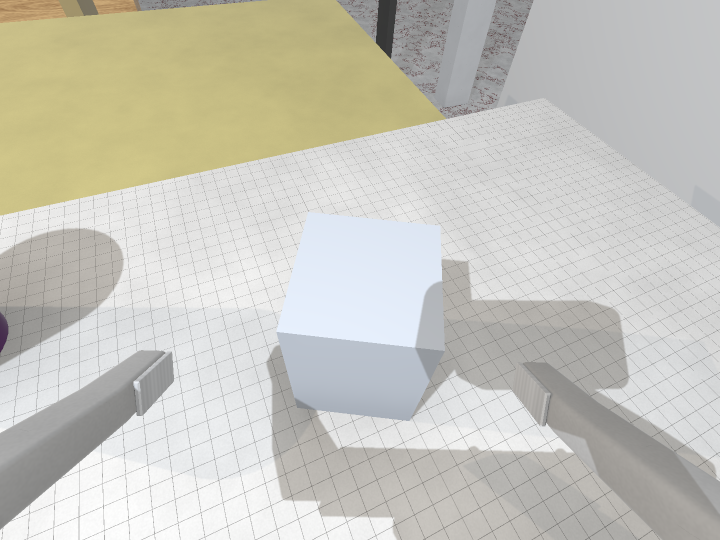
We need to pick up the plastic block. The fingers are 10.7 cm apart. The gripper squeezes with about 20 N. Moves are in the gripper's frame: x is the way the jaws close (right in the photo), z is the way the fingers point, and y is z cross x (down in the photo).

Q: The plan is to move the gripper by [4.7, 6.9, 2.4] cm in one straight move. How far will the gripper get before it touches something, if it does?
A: About 7.5 cm

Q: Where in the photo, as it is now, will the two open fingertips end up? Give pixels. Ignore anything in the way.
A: [326, 495] and [579, 500]

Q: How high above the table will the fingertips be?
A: -0.6 cm
